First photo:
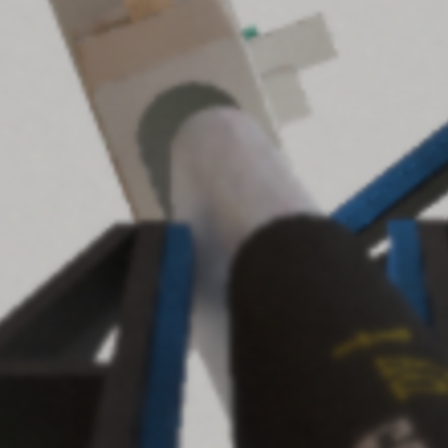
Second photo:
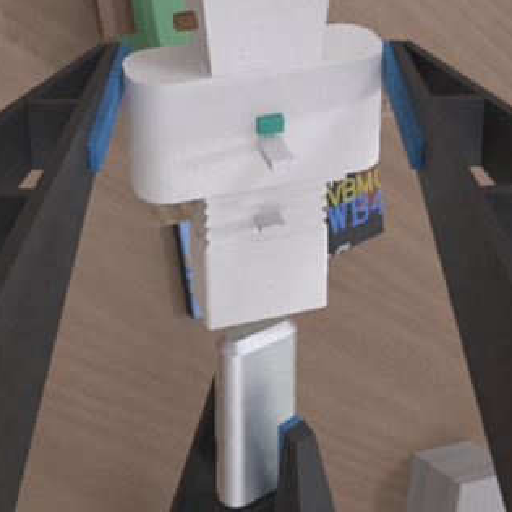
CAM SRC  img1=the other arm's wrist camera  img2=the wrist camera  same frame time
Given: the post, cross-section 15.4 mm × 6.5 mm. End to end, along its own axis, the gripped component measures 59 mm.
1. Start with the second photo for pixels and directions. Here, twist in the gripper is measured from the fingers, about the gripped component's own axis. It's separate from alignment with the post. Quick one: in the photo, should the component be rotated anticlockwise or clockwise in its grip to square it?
It should be rotated clockwise in its grip.
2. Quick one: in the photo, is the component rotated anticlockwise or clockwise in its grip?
It's rotated anticlockwise in its grip.
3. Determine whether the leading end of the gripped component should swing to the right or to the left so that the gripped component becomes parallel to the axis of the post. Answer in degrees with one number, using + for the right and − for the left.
-0.9
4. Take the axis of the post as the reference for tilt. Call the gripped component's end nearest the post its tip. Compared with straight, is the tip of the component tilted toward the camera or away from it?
The tip is tilted 2.4° away from the camera.
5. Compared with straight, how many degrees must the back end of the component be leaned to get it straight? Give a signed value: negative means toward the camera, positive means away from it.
+2.4°
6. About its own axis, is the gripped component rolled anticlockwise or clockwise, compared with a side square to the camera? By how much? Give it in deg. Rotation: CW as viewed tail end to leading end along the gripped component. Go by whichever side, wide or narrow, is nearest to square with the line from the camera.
Anticlockwise, 16.9 deg
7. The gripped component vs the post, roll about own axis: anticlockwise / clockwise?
Clockwise
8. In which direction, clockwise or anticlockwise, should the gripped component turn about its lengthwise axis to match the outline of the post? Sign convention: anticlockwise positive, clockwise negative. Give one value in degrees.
18.4
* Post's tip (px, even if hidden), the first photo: [218, 216]
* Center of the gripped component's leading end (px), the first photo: [215, 196]
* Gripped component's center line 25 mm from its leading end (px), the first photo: [183, 114]
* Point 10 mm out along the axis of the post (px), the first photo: [200, 184]
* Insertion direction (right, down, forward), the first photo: [0.14, 0.20, -0.97]
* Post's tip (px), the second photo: [256, 326]
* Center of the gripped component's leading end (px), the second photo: [258, 298]
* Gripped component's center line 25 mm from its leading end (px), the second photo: [256, 167]
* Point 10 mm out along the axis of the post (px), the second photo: [256, 275]
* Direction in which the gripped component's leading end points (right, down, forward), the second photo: [0.03, 0.92, 0.40]
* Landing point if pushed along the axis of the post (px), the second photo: [258, 327]
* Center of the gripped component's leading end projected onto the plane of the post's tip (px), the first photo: [226, 215]
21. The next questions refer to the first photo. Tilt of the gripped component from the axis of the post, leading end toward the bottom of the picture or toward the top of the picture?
Down
